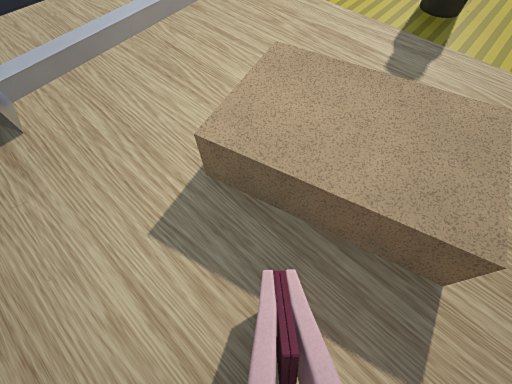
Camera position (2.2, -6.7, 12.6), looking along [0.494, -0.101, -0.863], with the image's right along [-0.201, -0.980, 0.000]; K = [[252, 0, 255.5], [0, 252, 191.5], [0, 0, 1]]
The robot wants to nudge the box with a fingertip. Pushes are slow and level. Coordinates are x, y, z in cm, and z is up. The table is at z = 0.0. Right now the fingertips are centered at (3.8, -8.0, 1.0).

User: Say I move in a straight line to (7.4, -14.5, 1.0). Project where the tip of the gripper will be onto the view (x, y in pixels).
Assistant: (382, 192)

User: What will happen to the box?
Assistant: It slides, and turns counterclockwise by about 25° (seen from above).
